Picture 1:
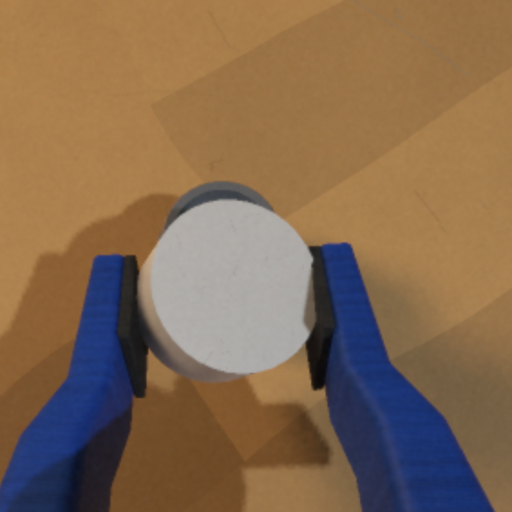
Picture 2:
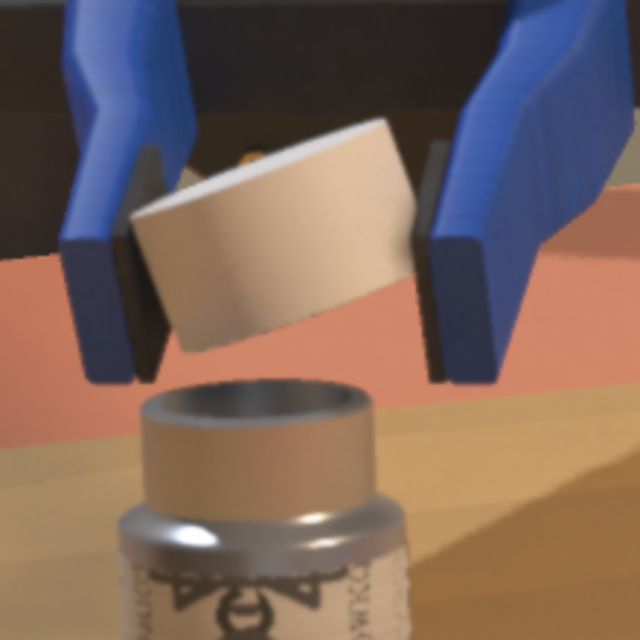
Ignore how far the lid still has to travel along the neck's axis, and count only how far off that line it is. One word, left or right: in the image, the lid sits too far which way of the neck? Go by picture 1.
left

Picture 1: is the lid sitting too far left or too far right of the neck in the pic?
too far left

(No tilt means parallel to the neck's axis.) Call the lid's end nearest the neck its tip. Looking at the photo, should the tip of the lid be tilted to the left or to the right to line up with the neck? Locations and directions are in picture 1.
To the right.

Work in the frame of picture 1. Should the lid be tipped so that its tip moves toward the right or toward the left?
Its tip should move toward the right.

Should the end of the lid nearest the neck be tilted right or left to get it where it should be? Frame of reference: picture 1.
right

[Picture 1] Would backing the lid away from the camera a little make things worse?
No

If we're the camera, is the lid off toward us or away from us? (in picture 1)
toward us
